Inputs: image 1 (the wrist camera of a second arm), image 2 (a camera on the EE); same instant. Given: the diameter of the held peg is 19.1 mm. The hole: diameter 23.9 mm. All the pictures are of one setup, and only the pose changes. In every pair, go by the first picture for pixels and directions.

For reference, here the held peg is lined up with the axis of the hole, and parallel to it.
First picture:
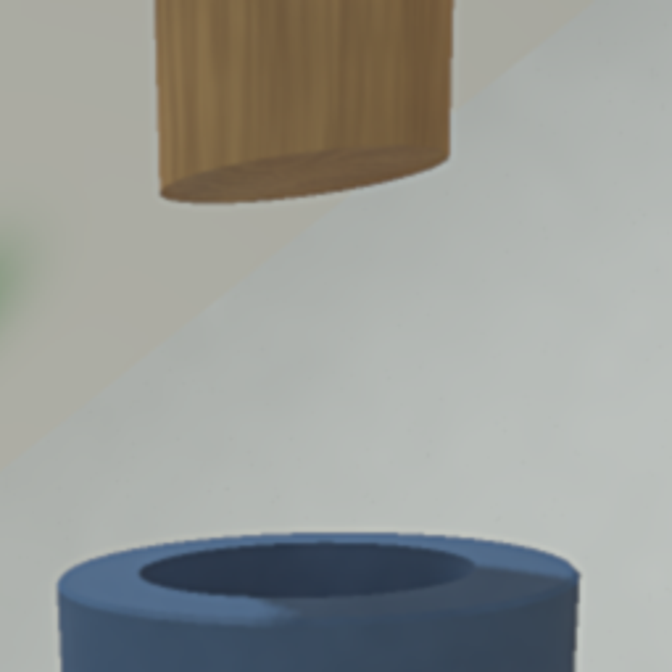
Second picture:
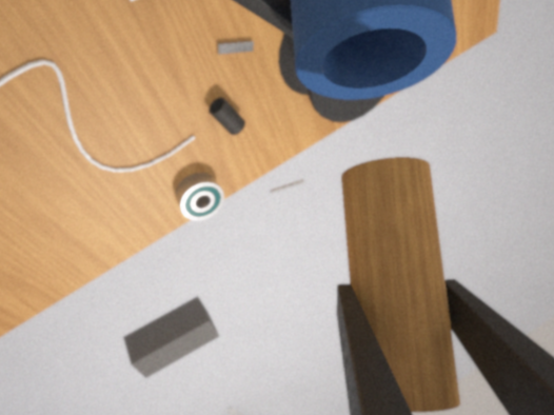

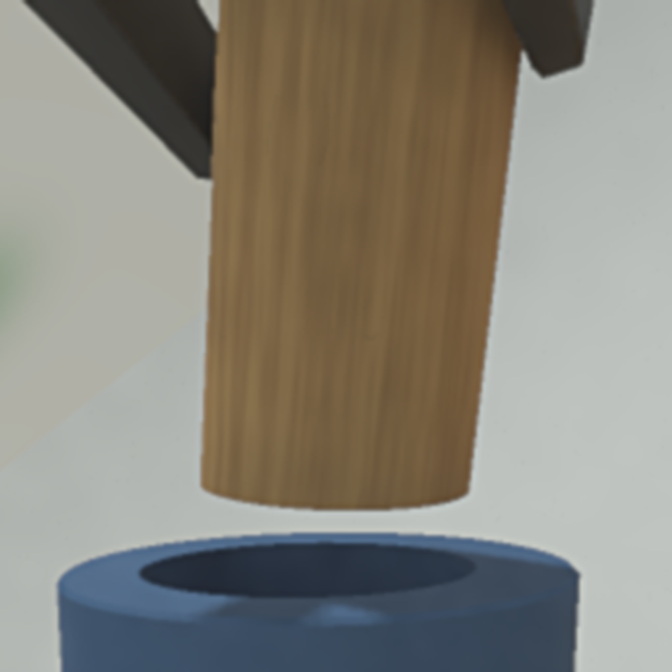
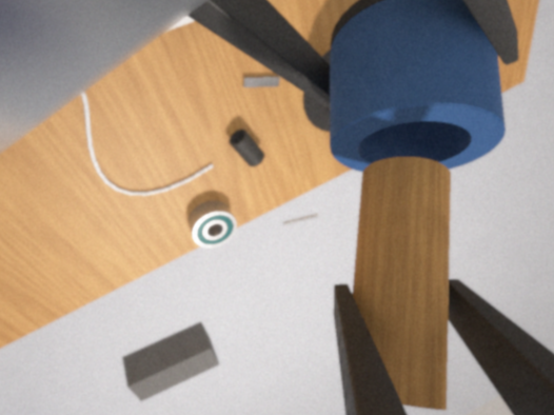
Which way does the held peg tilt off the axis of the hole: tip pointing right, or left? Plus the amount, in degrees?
left, 3.9°
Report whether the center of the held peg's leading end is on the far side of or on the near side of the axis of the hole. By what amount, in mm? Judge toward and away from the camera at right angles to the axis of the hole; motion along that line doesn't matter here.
far side, 2.4 mm
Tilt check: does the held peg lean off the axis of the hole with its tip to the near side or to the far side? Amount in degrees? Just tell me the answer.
far side, 4.9°
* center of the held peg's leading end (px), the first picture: (329, 484)
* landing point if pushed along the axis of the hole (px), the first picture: (329, 560)
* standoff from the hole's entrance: 5.8 mm

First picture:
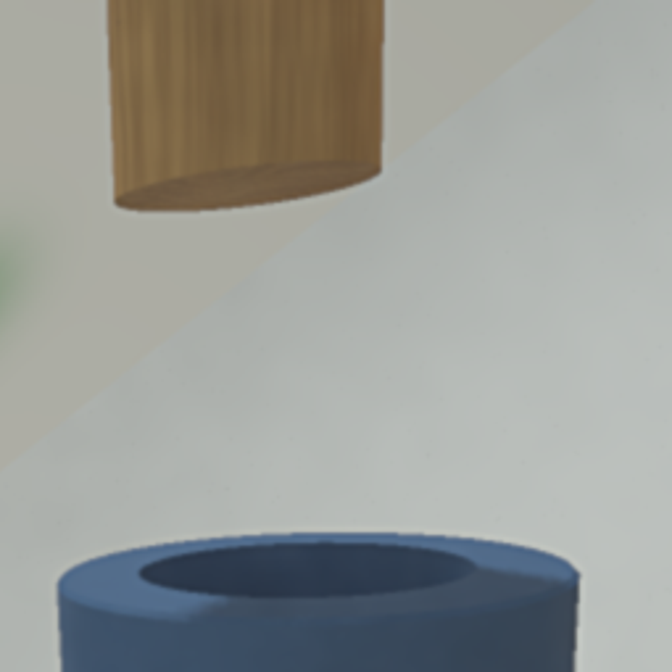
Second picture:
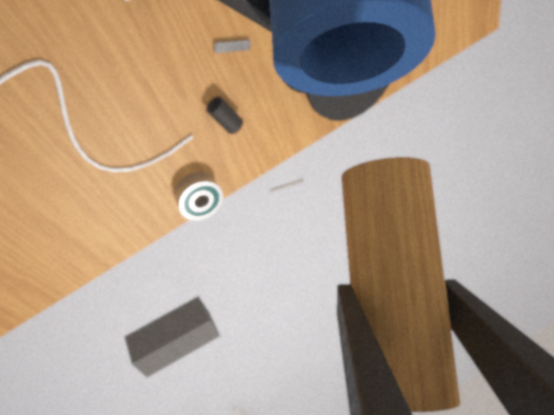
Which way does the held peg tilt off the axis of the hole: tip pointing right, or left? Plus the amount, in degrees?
0.0°
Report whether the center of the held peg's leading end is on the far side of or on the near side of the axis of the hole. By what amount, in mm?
far side, 4.2 mm
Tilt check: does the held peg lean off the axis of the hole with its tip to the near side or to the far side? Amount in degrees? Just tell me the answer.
0.0°
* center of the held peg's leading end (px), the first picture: (243, 189)
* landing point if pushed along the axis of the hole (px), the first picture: (248, 558)
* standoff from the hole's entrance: 27.8 mm

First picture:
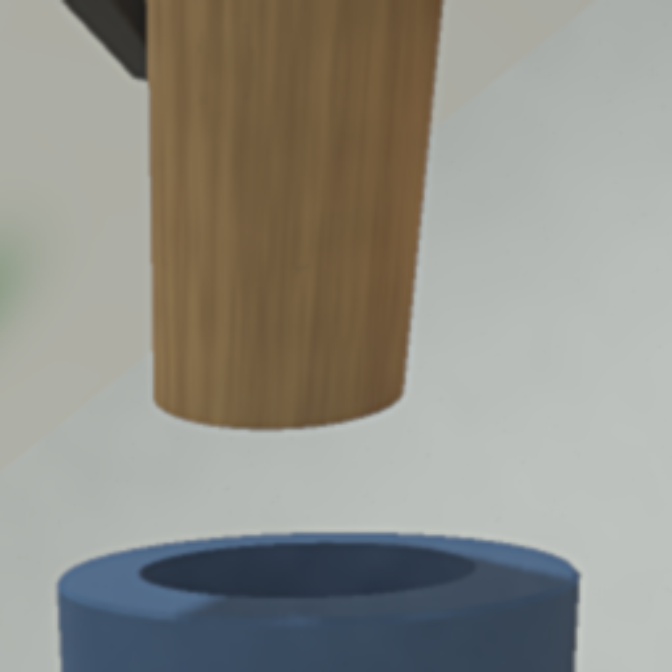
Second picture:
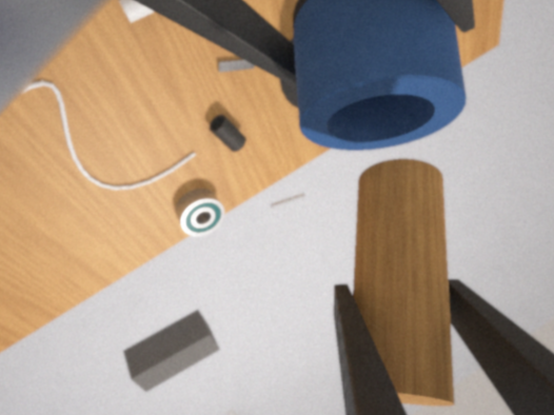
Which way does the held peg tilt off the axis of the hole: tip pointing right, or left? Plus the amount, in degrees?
left, 2.7°
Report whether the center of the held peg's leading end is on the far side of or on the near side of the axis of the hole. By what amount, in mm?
far side, 7.6 mm
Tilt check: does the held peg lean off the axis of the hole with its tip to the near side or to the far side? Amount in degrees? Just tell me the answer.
far side, 16.3°
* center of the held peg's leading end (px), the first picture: (274, 390)
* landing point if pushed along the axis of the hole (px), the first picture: (275, 551)
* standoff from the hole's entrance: 13.0 mm
